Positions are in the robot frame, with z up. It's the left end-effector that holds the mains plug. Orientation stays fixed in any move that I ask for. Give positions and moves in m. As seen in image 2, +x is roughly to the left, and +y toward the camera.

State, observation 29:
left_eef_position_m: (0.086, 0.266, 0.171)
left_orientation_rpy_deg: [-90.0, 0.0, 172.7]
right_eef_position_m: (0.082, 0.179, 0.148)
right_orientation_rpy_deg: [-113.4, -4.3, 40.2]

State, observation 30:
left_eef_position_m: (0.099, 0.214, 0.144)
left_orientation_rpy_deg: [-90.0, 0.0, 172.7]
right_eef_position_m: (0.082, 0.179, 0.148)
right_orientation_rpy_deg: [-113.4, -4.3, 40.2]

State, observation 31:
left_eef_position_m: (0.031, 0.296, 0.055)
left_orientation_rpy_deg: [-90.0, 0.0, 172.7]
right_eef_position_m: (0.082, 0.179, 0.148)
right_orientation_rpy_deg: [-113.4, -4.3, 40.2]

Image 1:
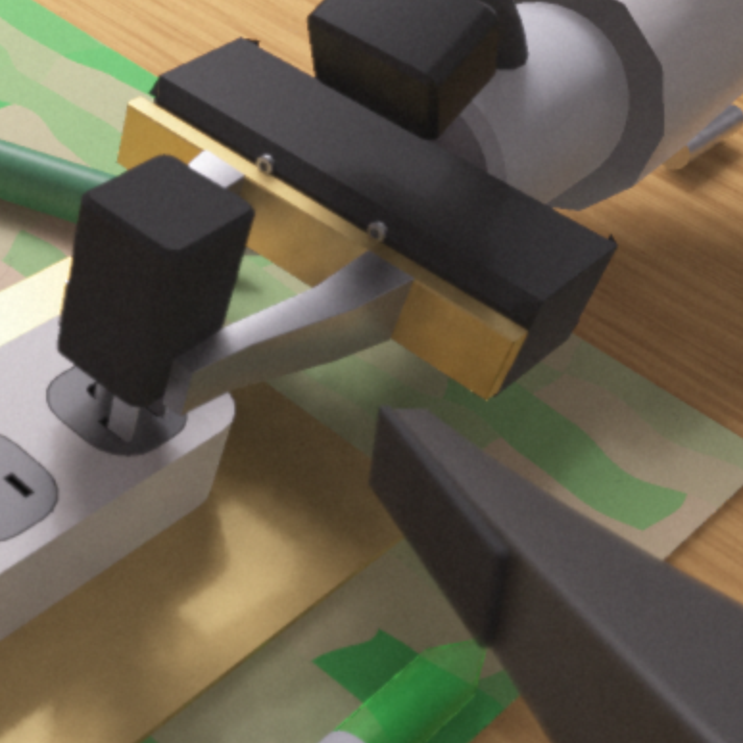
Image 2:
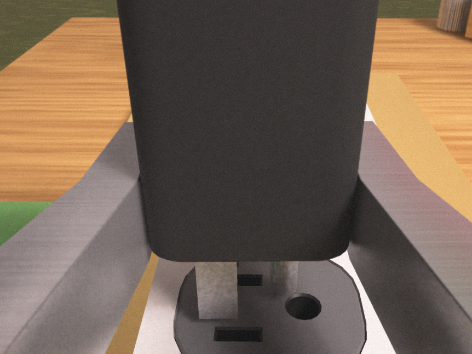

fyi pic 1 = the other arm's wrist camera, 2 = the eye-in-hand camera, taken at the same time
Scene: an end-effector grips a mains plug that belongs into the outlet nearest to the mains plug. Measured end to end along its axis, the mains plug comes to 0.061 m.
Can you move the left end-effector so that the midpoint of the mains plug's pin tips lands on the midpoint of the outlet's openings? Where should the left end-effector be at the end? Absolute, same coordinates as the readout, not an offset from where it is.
(0.028, 0.299, 0.053)

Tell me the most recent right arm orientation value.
[-113.4, -4.3, 40.2]
